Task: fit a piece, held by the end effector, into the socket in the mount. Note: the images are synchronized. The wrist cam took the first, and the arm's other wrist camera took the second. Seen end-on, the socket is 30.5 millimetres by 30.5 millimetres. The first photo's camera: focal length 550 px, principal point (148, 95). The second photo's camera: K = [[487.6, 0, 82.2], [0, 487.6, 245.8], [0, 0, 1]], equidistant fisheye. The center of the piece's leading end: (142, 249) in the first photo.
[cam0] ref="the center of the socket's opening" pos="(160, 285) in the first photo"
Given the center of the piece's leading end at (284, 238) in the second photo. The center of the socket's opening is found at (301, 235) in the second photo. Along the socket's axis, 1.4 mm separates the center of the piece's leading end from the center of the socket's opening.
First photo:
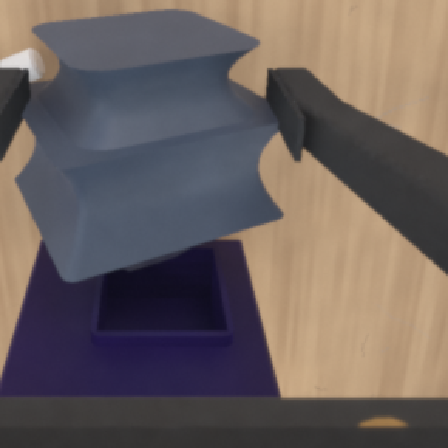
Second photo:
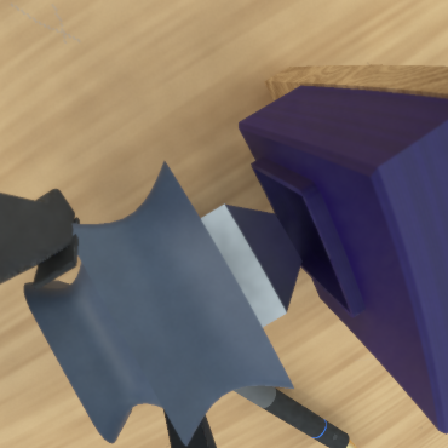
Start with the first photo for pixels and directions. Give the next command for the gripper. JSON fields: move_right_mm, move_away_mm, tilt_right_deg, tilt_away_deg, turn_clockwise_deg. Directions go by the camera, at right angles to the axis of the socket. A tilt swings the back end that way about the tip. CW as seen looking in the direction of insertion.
{"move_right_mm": 5.0, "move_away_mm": -12.7, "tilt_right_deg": 0, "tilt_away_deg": 0, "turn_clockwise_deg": 25}
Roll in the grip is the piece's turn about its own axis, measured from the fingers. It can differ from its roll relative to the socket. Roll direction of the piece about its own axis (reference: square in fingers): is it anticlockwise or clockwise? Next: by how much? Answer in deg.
anticlockwise, 25°
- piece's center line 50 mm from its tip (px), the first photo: (141, 80)
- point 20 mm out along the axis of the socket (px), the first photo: (161, 219)
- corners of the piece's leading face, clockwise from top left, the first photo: (110, 242), (153, 230), (174, 257), (129, 271)
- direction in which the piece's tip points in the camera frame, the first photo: [0.00, 0.93, 0.37]
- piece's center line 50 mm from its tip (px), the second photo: (120, 334)
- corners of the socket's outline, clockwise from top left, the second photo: (253, 167), (302, 196), (350, 313), (299, 263)
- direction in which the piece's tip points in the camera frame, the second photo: [0.84, -0.51, -0.19]
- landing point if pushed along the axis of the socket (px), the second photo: (288, 236)
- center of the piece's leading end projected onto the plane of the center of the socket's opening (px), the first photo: (142, 253)
